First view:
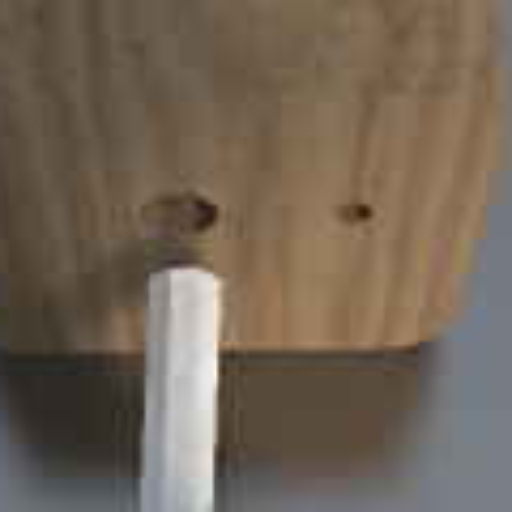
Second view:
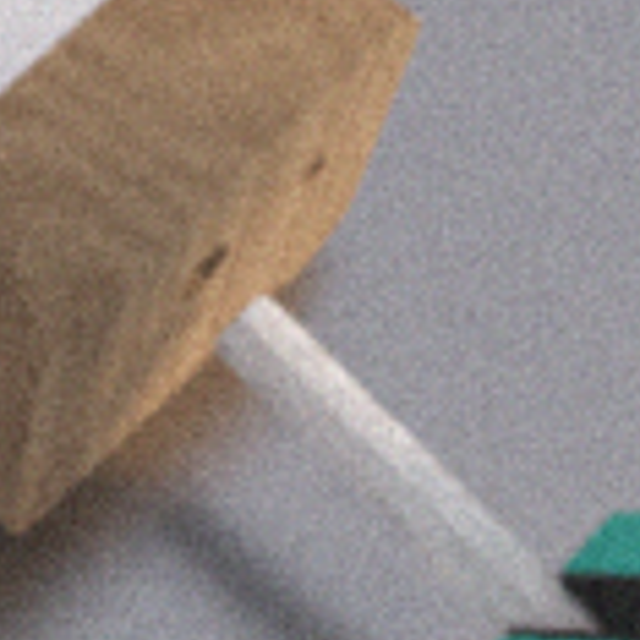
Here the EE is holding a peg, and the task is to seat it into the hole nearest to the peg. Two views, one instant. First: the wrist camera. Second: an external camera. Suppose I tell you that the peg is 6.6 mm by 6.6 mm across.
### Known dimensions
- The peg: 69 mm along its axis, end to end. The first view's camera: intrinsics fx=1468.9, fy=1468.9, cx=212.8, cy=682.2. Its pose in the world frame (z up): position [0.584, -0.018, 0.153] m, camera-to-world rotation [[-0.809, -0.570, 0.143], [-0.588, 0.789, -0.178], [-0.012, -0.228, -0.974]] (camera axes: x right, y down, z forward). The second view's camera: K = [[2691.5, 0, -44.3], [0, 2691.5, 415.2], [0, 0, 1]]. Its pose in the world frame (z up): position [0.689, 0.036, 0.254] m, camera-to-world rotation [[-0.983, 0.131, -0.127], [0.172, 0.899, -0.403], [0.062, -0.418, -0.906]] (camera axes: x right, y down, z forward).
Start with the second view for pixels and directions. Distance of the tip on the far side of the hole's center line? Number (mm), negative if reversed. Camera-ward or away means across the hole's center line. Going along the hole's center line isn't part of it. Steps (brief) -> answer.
The second view: tip at x=238, y=321, hole at x=202, y=274
The first view: tip at x=185, y=282, hole at x=178, y=215
Let g be the gap along the axis, d the offset away from the second view's camera, and s the offset downward in the second view
s ≈ 1.2 mm
In the second view it looks 5.6 mm out along the axis: 0.98 g + 0.22 d = 5.6
In the first view it looks 0.6 mm across the axis (right is positive): 0.47 d - 0.88 s = 0.6
Solving: g = 4.9 mm, d = 3.5 mm
Final answer: 3.5

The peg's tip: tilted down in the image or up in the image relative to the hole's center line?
Up

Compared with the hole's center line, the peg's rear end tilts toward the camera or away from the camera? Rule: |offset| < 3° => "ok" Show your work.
If it were straight, the peg would be seen about 79° from end-on
It's seen about 81° from end-on
Its rear end leans 81 - 79 = 2° away from the camera, so its tip points toward the camera
Final answer: ok

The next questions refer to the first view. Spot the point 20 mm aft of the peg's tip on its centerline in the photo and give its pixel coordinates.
x=177, y=484

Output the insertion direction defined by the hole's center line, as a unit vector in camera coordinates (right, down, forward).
[-0.01, -0.97, 0.23]

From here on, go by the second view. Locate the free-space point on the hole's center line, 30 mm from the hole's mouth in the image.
x=443, y=479

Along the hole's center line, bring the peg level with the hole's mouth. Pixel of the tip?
x=200, y=288

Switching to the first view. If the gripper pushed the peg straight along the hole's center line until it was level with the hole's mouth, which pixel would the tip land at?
x=184, y=235

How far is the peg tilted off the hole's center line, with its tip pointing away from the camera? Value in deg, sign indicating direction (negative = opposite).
-4

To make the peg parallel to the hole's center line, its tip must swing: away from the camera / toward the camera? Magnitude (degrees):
Away, 4°
